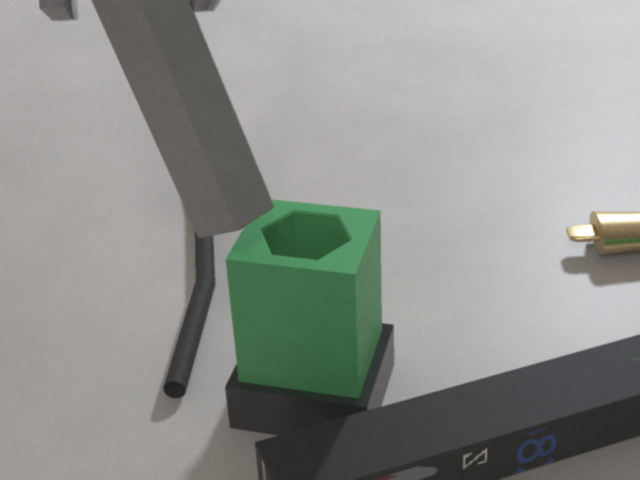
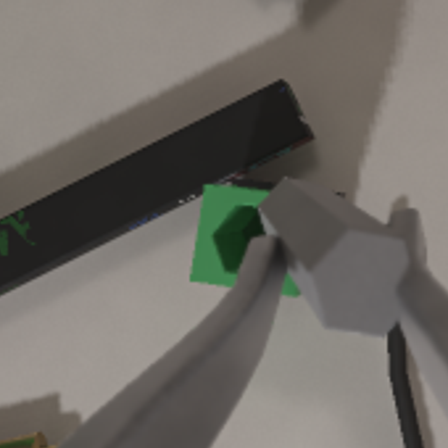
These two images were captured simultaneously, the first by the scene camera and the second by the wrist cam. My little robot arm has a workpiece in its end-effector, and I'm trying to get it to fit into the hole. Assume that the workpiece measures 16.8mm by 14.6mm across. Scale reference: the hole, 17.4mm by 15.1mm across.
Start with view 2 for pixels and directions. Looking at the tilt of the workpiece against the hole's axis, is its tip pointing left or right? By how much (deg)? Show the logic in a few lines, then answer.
Tip at (295,213)
50 mm back along its center line: (337,255)
If it were straight, that would be at (235,216)
The difference has a component of 99.0 px right
At about 6.11 px/mm, that's 99.0 / 6.11 = 16.2 mm
Its tail end leans asin(16.2 / 50) = 19° that way, so its tip points left
Final answer: left, 19°
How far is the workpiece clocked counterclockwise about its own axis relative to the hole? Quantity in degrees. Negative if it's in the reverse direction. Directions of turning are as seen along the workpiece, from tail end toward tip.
-5
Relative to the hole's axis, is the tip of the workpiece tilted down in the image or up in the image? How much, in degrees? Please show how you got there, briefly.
Tip at (295,213)
50 mm back along its center line: (337,255)
If it were straight, that would be at (235,216)
The difference has a component of 38.9 px down in the image
At about 6.24 px/mm, that's 38.9 / 6.24 = 6.2 mm
Its tail end leans asin(6.2 / 50) = 7° that way, so its tip points up in the image
Final answer: up, 7°
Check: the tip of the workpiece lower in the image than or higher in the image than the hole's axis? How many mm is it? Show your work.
Tip at (295,213), hole at (249,240)
Gap along the axis ≈ 7.4 mm
Pushed straight in, it lands at (301,213)
Its miss has a component of 27.0 px up in the image
Scale that way ≈ 4.5 px/mm
Offset = 27.0 / 4.5 = 6.0 mm
Final answer: higher, 6.0 mm
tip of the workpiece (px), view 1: (235,216)
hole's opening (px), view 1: (305,234)
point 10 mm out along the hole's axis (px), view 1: (302,188)
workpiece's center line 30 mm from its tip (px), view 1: (169,63)
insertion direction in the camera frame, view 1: [0.04, 0.83, 0.55]
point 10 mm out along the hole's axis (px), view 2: (238,241)
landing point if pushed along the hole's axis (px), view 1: (238,250)
